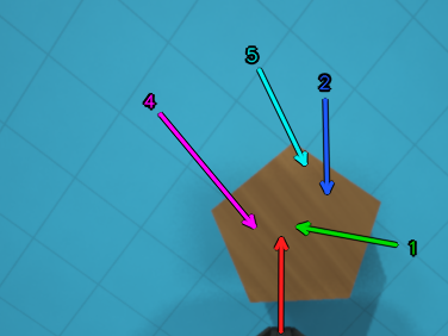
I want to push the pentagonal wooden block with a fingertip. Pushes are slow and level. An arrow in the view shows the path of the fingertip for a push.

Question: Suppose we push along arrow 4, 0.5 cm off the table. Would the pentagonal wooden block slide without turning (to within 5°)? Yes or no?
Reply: No
